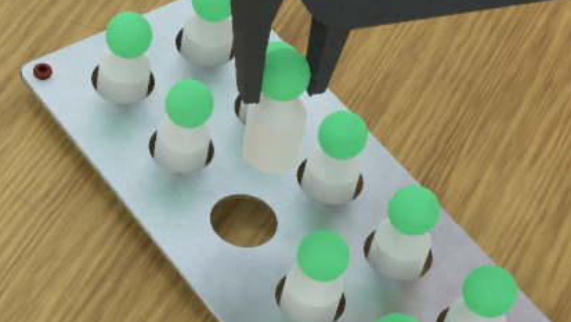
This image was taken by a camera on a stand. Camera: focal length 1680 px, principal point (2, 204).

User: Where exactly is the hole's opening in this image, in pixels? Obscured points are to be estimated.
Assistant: (243, 220)
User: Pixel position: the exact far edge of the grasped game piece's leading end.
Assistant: (275, 138)
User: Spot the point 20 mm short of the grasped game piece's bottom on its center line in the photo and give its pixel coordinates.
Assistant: (280, 91)
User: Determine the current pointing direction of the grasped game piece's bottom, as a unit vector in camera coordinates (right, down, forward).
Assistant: [0.00, 0.71, 0.70]
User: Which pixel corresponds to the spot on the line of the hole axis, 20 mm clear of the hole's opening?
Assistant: (255, 169)
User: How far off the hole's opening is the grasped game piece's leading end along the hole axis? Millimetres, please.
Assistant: 26.7 mm
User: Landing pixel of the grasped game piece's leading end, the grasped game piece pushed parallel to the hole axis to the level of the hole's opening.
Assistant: (254, 223)
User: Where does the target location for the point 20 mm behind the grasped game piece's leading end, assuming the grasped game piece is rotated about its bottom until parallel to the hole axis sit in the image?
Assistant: (284, 99)
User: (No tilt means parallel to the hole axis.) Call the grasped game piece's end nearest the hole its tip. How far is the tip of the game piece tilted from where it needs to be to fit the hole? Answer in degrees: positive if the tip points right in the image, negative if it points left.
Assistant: +4°
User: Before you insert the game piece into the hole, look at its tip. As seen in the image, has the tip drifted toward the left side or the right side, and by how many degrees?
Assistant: The right side, 4 degrees
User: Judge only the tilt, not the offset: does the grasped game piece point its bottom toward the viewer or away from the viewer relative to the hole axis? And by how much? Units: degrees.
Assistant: 6° toward
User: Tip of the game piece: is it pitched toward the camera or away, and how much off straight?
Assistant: Toward, 6°
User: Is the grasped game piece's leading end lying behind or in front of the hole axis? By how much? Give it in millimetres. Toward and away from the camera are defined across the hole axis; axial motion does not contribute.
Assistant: 0.3 mm in front
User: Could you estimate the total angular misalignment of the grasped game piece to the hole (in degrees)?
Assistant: 7
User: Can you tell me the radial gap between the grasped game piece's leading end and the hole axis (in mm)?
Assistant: 2.8
